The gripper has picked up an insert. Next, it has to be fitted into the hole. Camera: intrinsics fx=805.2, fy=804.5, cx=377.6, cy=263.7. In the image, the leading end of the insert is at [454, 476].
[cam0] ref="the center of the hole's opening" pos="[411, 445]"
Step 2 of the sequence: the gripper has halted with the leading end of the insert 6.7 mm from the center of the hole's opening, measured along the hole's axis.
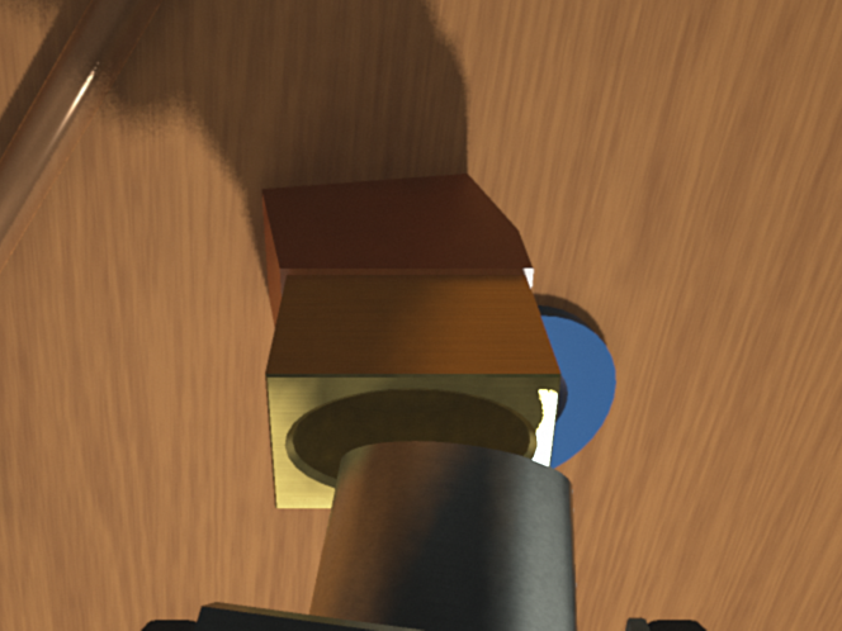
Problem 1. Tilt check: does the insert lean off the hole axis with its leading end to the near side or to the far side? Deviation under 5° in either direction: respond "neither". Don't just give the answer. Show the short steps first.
If it were straight, the insert would be seen about 42° from end-on
It's seen about 58° from end-on
Its rear end leans 58 - 42 = 16° to the far side, so its leading end points to the near side
Final answer: near side
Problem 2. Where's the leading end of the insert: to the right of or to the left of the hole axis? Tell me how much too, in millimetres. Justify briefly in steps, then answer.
Leading end at [454, 476], hole at [411, 445]
Gap along the axis ≈ 6.7 mm
Pushed straight in, it lands at [450, 445]
Its miss has a component of 39.0 px right
Scale that way ≈ 6.83 px/mm
Offset = 39.0 / 6.83 = 5.7 mm
Final answer: 5.7 mm right
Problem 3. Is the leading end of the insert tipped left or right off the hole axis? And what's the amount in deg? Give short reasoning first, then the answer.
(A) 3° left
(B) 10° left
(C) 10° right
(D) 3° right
Leading end at [454, 476]
20 mm back along its center line: [442, 619]
If it were straight, that would be at [469, 593]
The difference has a component of 29.0 px left
At about 8.41 px/mm, that's 29.0 / 8.41 = 3.4 mm
Its rear end leans asin(3.4 / 20) = 10° that way, so its leading end points right
Final answer: C
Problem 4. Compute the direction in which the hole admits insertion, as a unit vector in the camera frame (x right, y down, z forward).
[0.00, -0.45, 0.89]
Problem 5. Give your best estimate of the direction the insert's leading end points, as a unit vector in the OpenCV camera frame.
[0.15, -0.68, 0.72]
